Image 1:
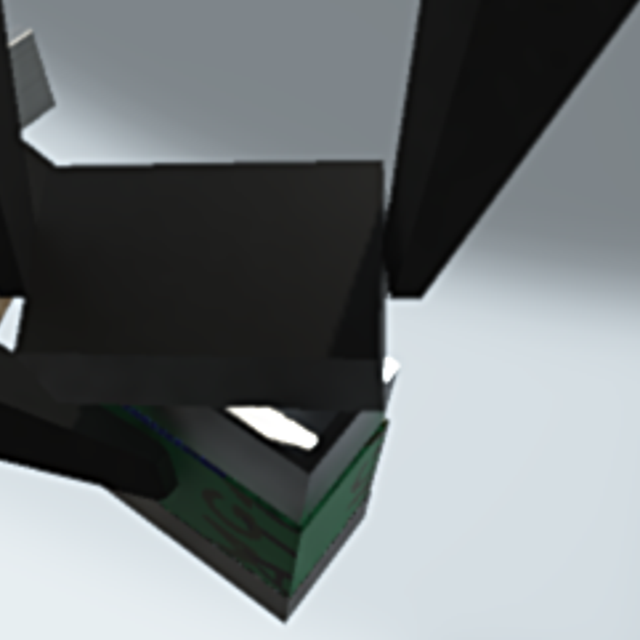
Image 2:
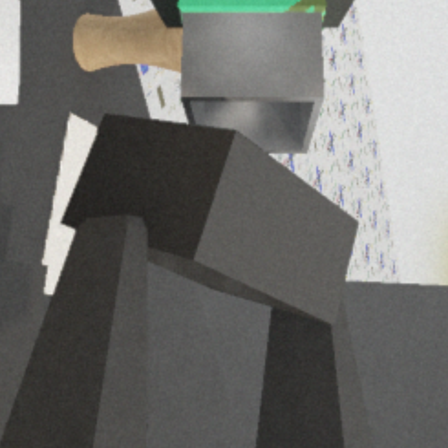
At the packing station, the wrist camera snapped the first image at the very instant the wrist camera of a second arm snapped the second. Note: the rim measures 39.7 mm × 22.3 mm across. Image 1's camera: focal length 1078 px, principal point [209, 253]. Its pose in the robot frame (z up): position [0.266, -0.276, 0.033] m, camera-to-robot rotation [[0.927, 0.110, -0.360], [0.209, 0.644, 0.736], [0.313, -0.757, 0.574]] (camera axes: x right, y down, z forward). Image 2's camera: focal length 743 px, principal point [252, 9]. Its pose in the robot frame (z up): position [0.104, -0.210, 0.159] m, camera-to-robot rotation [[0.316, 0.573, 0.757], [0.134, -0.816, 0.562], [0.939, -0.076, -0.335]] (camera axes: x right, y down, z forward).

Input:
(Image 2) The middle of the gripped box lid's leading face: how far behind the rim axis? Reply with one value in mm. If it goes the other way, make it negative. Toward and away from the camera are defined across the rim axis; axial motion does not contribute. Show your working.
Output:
Image 2: leading end at [240, 169], rim at [252, 129]
Image 1: leading end at [225, 315], rim at [239, 343]
Let g be the gap along the axis, d the offset away from image 2's camera, and s the offset to the right in image 2
s ≈ -2.1 mm
In image 2 it looks 6.9 mm out along the axis: 0.97 g + 0.25 d = 6.9
In image 1 it looks -2.3 mm across the axis (right is positive): 0.83 d + 0.56 s = -2.3
Solving: g = 7.5 mm, d = -1.4 mm
=> -1.4
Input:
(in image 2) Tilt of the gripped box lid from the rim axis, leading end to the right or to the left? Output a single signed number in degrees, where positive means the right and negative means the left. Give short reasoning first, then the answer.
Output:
Leading end at [240, 169]
10 mm back along its center line: [222, 226]
If it were straight, that would be at [239, 229]
The difference has a component of 17.9 px to the left
At about 5.99 px/mm, that's 17.9 / 5.99 = 3.0 mm
Its back end leans asin(3.0 / 10) = 17° that way, so its leading end points to the right
=> 17
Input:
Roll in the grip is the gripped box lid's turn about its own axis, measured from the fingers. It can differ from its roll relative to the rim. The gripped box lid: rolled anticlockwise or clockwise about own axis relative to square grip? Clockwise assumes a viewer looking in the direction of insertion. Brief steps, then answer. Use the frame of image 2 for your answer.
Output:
Across its leading end, its midline runs from [181, 159] to [306, 181]
Square in the fingers, that would run from [185, 161] to [302, 178]
So it's rolled about 5° clockwise
=> Clockwise
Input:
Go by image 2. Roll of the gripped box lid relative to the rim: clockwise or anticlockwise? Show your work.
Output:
Across its leading end, its midline runs from [181, 159] to [306, 181]
Matched to the rim, that would run from [167, 147] to [314, 192]
So it's rolled about 32° anticlockwise
=> Anticlockwise
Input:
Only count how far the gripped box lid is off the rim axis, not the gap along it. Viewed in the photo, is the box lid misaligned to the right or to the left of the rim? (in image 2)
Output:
Left
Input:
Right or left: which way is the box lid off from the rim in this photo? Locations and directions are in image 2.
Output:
It's off to the left.
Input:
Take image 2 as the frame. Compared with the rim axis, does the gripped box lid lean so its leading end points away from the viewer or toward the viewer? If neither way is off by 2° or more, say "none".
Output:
none
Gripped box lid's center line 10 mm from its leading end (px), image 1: [212, 284]
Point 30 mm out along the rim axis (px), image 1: [250, 198]
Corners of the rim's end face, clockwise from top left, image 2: [179, 96], [324, 96], [307, 153], [197, 153]
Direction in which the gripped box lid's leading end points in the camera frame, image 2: [0.30, -0.87, 0.40]
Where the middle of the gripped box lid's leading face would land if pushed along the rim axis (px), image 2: [240, 127]
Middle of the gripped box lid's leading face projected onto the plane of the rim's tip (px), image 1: [223, 347]
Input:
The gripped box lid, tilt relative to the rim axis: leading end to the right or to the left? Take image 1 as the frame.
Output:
Right
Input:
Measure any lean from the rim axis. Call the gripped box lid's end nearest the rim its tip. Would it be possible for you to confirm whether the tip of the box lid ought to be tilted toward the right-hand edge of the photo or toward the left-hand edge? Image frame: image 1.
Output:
It ought to be tilted toward the left-hand edge.
